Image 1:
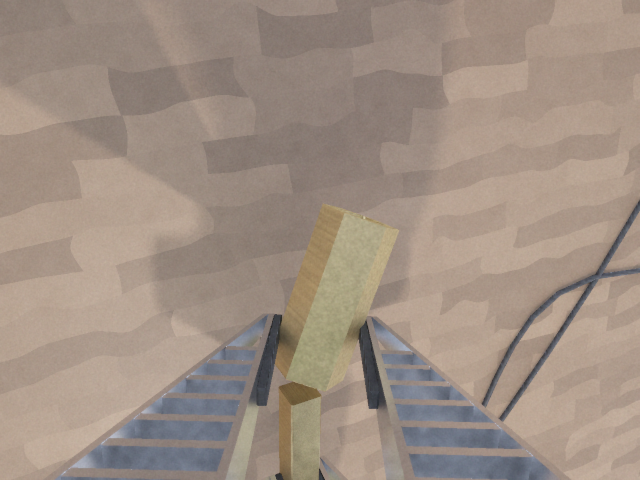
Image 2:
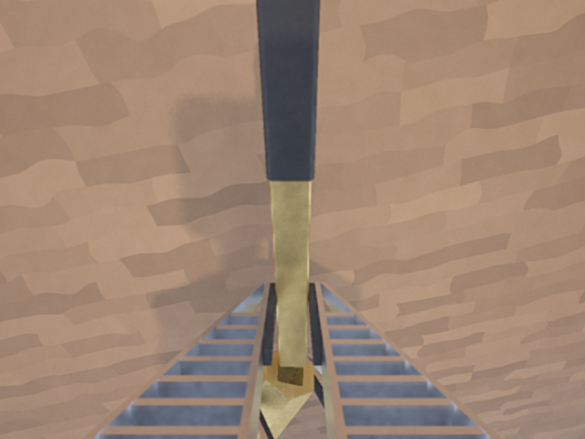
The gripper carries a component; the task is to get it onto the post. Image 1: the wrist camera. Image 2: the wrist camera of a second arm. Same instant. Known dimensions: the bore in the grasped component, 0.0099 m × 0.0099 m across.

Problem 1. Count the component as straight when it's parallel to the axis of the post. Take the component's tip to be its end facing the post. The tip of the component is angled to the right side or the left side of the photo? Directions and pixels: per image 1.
It is angled to the left side.

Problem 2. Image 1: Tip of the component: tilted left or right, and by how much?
Left by 18°

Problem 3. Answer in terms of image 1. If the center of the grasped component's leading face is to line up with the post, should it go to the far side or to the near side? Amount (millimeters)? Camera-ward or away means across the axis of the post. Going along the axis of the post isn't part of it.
1.3 mm to the far side

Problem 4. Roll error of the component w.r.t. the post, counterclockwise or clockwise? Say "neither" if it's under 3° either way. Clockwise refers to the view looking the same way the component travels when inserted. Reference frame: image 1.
neither

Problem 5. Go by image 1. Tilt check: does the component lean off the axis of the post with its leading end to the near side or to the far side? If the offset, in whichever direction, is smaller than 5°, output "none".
near side
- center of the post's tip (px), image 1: [299, 391]
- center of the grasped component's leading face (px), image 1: [306, 369]
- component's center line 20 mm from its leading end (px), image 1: [329, 303]
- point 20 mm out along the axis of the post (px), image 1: [300, 329]
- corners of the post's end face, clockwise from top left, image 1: [277, 386], [307, 377], [322, 395], [291, 406]
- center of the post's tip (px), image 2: [293, 354]
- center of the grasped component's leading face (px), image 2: [290, 371]
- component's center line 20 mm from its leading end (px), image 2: [274, 396]
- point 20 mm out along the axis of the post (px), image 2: [293, 382]
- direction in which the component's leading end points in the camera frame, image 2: [0.34, -0.73, -0.59]
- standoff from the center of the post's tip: 8.0 mm
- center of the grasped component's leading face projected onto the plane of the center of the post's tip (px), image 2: [290, 359]
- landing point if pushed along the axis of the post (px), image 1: [305, 394]

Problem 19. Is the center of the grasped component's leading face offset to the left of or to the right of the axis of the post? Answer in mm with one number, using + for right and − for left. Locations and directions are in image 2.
-1.0
